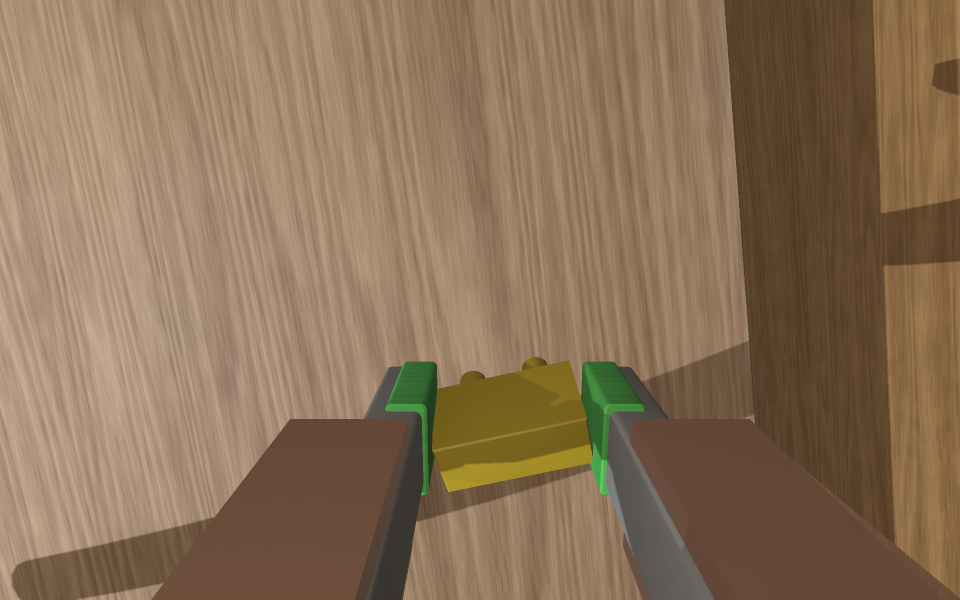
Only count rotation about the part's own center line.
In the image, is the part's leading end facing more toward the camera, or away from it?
Away
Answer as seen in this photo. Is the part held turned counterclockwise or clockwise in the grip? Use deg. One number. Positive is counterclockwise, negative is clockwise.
13
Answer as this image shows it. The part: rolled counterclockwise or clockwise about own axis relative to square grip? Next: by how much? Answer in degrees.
13° counterclockwise
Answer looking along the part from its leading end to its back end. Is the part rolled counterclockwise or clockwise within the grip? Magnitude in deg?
13° clockwise
